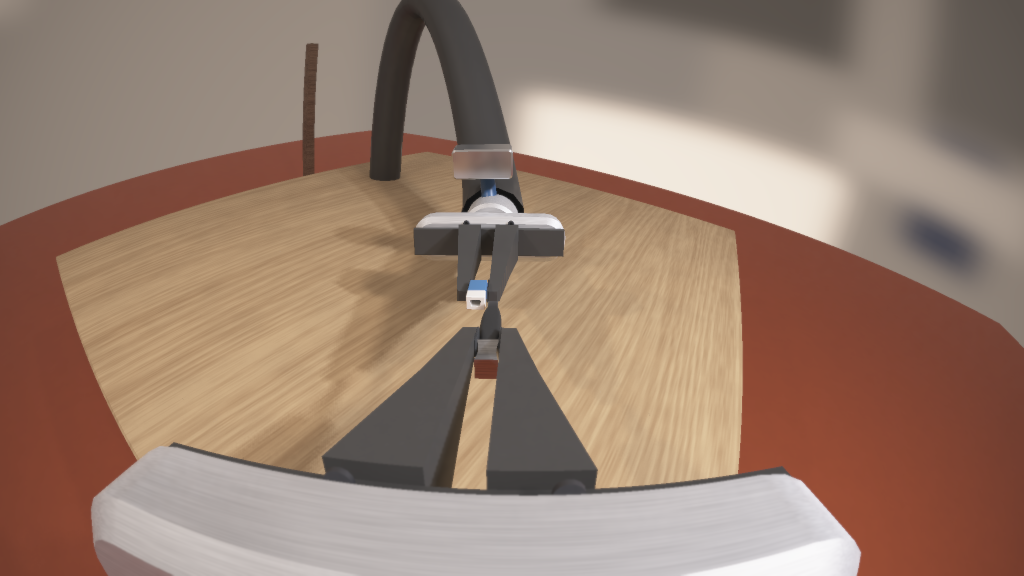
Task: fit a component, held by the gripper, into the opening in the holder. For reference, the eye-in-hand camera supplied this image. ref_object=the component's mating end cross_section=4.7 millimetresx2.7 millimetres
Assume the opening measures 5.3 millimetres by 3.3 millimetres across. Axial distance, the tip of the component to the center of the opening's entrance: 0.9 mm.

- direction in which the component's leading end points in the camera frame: [0.00, -0.36, 0.93]

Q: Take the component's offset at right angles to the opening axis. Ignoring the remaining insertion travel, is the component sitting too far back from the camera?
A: No.
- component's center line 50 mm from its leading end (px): [487, 355]
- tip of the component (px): [493, 302]

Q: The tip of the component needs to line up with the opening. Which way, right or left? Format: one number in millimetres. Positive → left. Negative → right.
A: 8.5
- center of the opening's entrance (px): [475, 303]
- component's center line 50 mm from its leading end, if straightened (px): [488, 356]
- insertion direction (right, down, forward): [0.00, -0.36, 0.93]
